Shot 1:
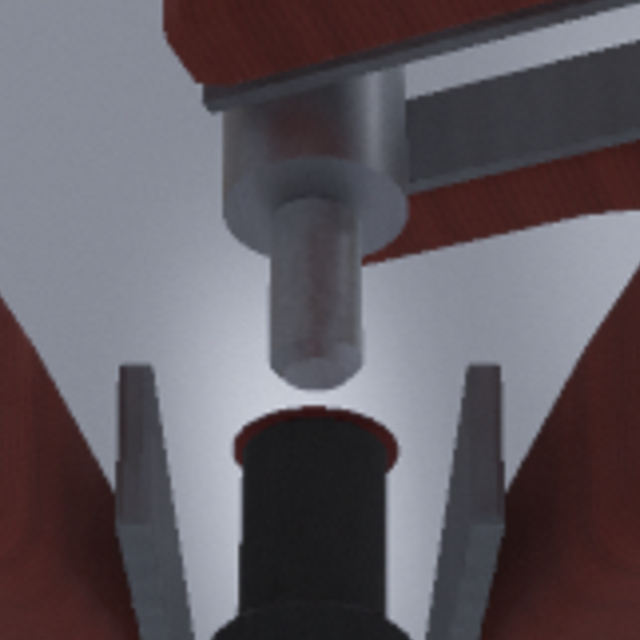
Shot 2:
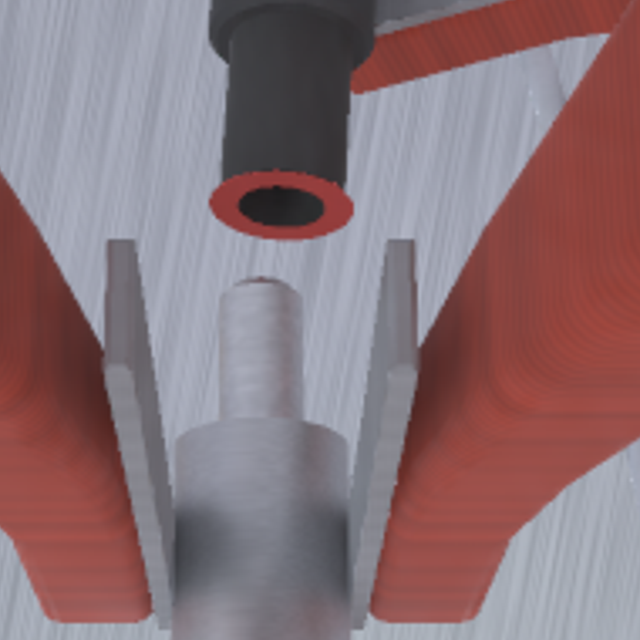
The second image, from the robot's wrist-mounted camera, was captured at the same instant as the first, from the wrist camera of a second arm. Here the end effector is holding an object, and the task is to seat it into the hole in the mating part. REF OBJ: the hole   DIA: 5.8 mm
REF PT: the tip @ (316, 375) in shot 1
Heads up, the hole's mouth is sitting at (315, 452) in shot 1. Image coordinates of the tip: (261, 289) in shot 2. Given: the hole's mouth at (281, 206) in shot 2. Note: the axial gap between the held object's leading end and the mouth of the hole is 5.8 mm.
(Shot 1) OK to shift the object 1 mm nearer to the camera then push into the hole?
Not yet. Swing the object's rear end 3° further from the camera, pivoting on its tip. Then make that move, and slide it straight in.
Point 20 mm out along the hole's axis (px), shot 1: (320, 163)
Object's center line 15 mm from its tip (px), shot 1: (315, 156)
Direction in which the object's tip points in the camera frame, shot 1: [0.00, 0.95, -0.32]
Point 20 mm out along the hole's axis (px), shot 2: (264, 494)
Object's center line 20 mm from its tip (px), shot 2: (261, 585)
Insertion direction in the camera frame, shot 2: [0.06, -0.96, 0.28]
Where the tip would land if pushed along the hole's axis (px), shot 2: (266, 209)
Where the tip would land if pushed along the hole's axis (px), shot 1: (314, 462)
